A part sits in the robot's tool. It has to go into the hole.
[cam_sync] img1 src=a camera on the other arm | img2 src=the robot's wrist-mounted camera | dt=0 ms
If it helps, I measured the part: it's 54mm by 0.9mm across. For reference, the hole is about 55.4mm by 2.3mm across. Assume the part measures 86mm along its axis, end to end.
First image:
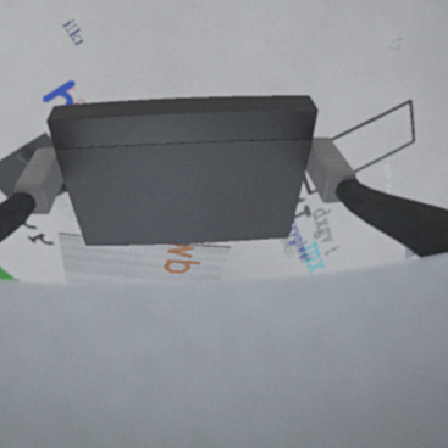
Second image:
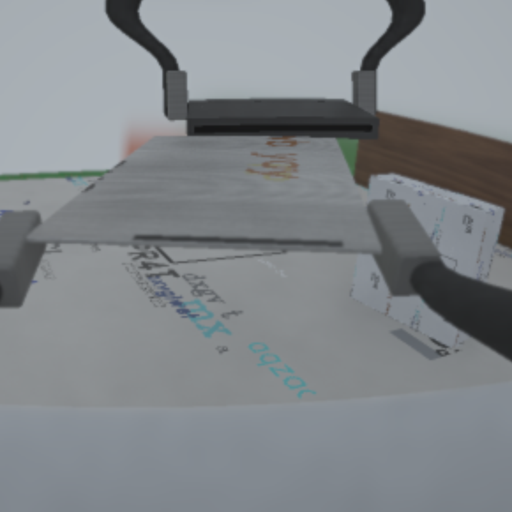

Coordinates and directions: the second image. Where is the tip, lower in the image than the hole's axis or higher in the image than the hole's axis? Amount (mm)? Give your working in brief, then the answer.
Tip at (244, 137), hole at (285, 128)
Gap along the axis ≈ 4.6 mm
Pushed straight in, it lands at (242, 134)
Its miss has a component of 7.2 px down in the image
Scale that way ≈ 3.22 px/mm
Offset = 7.2 / 3.22 = 2.2 mm
=> Lower, 2.2 mm
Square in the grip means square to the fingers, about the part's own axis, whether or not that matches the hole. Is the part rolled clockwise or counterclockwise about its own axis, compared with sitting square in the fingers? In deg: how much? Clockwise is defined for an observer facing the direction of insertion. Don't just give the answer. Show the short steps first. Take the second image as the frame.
Across its tip, its midline runs from (159, 137) to (330, 139)
Square in the fingers, that would run from (159, 137) to (330, 139)
So it's rolled about 0°
=> 0 deg
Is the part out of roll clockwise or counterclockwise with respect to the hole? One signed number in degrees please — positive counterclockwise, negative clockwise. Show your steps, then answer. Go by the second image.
Across its tip, its midline runs from (159, 137) to (330, 139)
Matched to the hole, that would run from (159, 137) to (330, 139)
So it's rolled about 0°
=> 0
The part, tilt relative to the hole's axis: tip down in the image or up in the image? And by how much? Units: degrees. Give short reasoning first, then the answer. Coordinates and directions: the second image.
Tip at (244, 137)
50 mm back along its center line: (223, 180)
If it were straight, that would be at (263, 186)
The difference has a component of 4.2 px up in the image
At about 4.64 px/mm, that's 4.2 / 4.64 = 0.9 mm
Its back end leans asin(0.9 / 50) = 1° that way, so its tip points down in the image
=> Down, 1 deg
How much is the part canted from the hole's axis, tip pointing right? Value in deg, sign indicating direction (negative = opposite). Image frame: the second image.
10
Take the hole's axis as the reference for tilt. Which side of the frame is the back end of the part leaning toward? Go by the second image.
Left
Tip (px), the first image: (144, 241)
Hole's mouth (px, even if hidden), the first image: (187, 234)
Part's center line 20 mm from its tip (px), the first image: (141, 277)
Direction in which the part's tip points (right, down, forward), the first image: [0.13, -0.77, -0.62]
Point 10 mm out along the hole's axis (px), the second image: (290, 134)
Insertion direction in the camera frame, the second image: [0.01, -0.40, 0.92]
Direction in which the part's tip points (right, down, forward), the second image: [0.17, -0.37, 0.91]
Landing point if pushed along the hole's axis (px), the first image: (143, 231)
